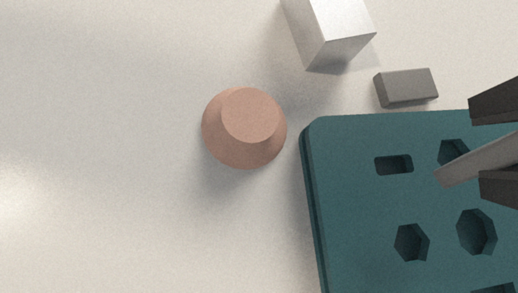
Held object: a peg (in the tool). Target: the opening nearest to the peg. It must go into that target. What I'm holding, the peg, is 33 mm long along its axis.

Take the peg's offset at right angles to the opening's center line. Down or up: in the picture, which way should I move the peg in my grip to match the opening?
up
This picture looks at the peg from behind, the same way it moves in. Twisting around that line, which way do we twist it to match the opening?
Clockwise.
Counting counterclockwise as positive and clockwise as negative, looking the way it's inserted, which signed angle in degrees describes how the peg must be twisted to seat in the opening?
-18°
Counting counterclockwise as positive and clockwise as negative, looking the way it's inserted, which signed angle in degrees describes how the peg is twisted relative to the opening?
18°
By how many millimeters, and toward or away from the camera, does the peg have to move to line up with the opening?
2.6 mm toward the camera.
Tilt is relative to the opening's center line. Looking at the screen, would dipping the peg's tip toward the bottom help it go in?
No
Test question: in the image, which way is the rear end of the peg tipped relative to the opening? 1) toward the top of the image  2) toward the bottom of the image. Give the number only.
1
